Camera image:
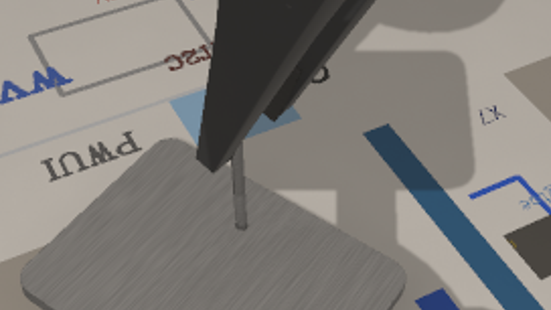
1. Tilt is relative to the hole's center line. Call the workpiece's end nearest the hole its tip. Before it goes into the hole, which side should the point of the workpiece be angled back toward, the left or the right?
It should be angled back toward the left.

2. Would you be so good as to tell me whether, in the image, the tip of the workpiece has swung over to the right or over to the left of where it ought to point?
It has swung 3.6° over to the right.

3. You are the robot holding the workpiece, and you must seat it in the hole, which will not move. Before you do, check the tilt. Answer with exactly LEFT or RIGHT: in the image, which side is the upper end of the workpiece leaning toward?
LEFT

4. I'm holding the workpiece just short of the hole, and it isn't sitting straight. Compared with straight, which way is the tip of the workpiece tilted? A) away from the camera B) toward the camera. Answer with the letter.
A
